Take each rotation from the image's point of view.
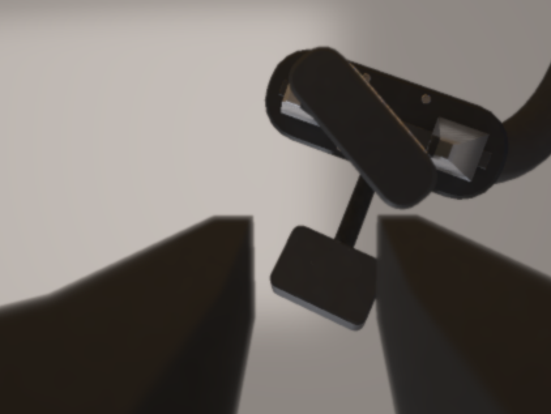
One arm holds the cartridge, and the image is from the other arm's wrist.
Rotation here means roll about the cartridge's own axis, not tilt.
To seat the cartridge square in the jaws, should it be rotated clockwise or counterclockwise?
counterclockwise
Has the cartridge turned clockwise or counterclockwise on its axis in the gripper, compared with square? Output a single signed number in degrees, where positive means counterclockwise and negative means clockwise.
-30
